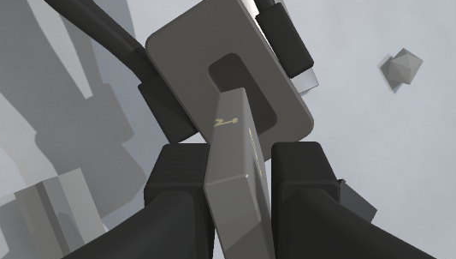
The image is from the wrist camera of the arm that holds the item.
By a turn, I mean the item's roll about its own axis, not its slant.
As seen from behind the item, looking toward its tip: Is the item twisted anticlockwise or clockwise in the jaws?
Anticlockwise
